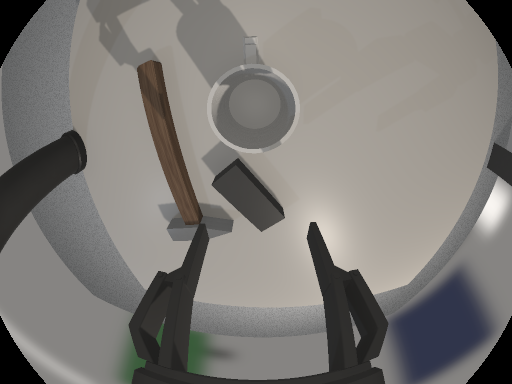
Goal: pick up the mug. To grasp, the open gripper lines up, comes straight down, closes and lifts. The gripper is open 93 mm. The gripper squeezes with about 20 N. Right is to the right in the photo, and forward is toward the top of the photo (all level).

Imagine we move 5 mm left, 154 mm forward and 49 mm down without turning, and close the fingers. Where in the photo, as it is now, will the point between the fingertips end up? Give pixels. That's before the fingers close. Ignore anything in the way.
[252, 51]

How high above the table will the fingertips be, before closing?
64 mm

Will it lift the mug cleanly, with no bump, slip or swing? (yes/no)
yes

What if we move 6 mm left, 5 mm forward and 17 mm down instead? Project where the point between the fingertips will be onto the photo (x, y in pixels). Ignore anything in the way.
[251, 216]
